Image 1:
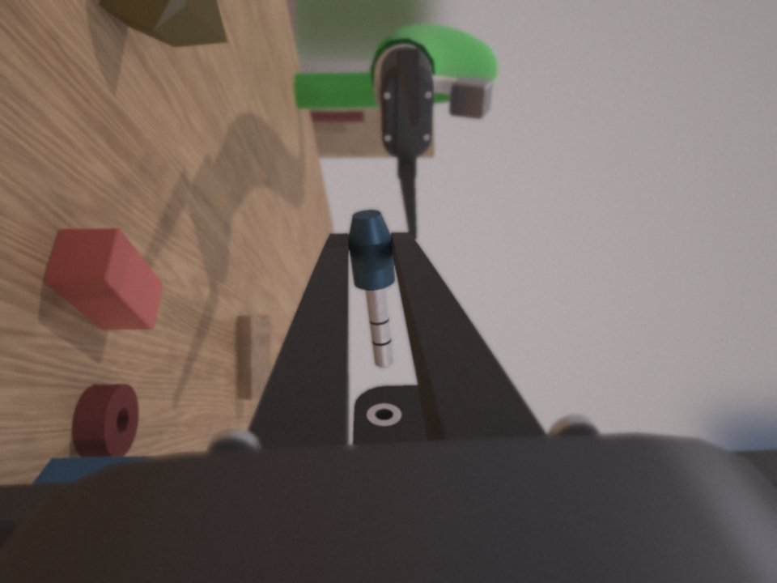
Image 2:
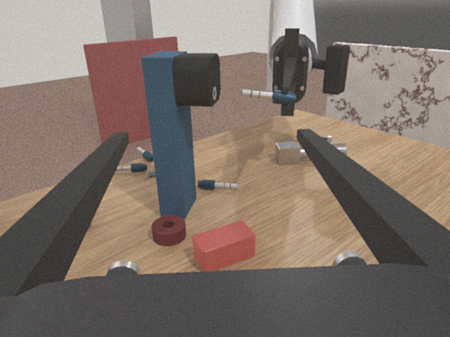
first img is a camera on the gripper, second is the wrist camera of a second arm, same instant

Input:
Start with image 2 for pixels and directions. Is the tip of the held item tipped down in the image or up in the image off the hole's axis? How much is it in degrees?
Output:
Up, 5 degrees

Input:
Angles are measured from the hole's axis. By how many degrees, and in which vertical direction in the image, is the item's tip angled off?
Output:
5° up

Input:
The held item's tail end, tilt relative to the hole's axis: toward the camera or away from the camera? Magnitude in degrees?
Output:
Away, 3 degrees

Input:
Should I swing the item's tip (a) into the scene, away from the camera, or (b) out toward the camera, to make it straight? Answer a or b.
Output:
a

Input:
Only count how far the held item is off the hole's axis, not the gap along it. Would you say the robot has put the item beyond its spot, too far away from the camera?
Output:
Yes

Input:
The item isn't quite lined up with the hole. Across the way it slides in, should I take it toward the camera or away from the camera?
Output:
toward

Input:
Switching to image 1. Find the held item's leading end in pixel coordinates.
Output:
x=384, y=364

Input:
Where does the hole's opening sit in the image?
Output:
x=384, y=414

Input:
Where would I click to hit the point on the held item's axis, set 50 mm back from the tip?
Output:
x=367, y=217

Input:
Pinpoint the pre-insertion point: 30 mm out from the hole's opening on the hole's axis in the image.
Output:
x=384, y=341

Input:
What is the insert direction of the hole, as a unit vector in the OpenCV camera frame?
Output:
[0.00, 0.91, 0.42]

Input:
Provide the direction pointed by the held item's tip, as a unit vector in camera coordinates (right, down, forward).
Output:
[0.10, 0.89, 0.44]

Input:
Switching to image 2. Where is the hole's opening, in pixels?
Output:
x=214, y=93

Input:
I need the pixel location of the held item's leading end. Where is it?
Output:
x=241, y=92

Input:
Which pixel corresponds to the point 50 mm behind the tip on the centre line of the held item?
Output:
x=294, y=99

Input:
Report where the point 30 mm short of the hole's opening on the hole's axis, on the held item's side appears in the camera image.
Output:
x=246, y=94

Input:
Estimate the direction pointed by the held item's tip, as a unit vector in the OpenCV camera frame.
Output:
[-0.98, -0.15, 0.13]

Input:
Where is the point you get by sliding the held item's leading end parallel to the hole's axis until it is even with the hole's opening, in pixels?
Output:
x=216, y=92

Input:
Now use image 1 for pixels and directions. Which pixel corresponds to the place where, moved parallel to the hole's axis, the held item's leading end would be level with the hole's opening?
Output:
x=384, y=425

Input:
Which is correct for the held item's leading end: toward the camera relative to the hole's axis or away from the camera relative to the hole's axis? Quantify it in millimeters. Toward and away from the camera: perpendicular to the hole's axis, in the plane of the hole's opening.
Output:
Toward, 6 mm

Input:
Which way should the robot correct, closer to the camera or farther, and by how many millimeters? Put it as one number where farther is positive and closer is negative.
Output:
+6 mm
